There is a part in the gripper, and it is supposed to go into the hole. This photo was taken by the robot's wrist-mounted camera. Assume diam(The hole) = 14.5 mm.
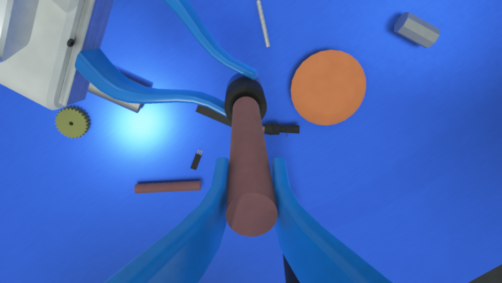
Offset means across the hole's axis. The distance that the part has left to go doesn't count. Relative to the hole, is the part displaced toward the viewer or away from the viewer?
Toward the viewer
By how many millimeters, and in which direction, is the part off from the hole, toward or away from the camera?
2 mm toward the camera
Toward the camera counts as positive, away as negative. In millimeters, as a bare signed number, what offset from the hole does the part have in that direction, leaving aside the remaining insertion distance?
2
